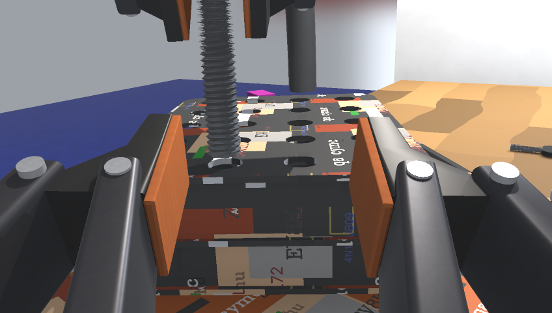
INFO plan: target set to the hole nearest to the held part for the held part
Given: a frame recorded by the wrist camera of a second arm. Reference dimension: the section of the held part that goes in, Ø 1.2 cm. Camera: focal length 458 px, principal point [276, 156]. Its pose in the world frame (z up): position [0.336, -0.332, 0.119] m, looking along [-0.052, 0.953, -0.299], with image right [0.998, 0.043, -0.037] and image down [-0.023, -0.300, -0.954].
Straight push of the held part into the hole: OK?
Yes. It's lined up and straight, so push it straight in.
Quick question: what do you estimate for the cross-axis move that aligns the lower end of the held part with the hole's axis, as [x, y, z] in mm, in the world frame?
[0.0, 0.0, 0.0]
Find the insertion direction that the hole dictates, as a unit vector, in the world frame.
[0.00, 0.00, -1.00]
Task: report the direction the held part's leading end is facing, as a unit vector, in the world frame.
[0.00, 0.00, -1.00]
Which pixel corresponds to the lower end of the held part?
[224, 153]
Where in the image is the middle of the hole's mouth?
[225, 163]
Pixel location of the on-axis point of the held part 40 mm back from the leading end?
[216, 37]
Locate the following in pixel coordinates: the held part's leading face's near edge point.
[224, 158]
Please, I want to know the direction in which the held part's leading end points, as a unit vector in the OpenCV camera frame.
[0.03, 0.95, 0.30]
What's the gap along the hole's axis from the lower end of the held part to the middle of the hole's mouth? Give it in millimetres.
3.7 mm
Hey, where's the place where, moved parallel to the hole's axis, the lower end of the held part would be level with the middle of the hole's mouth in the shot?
[225, 163]
